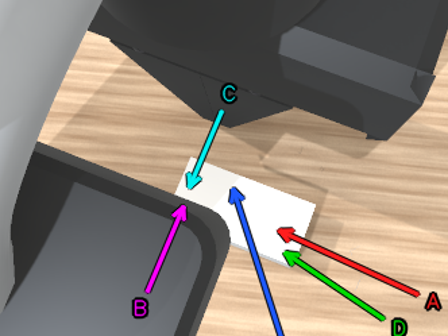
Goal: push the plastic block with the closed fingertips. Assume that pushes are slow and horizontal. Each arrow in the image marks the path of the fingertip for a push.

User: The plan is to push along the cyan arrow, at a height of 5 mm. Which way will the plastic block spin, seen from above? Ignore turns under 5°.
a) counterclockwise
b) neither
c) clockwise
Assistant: a
